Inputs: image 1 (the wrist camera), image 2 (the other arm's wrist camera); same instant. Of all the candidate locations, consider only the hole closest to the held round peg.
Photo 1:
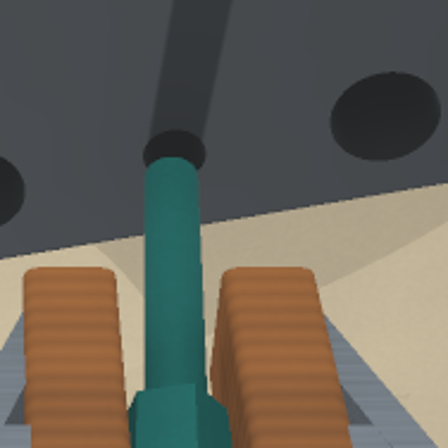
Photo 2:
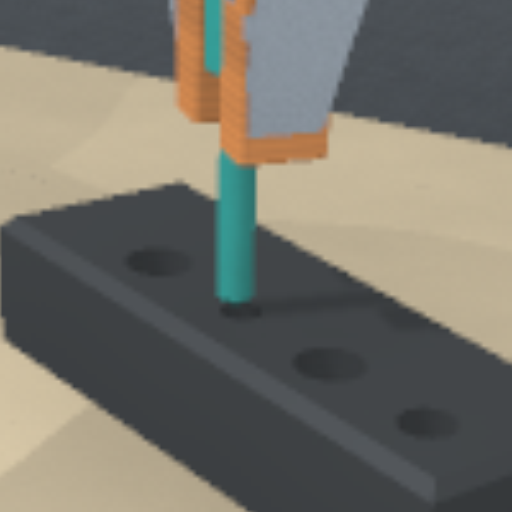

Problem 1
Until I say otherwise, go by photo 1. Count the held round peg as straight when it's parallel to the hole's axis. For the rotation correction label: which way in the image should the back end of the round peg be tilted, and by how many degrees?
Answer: Right, 3°
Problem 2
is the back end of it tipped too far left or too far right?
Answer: left
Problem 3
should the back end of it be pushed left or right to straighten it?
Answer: right
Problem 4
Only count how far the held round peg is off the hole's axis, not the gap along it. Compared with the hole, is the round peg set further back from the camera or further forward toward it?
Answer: Further back
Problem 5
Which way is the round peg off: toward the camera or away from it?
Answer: Away from the camera, 0.8 mm.
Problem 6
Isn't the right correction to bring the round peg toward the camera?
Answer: Yes
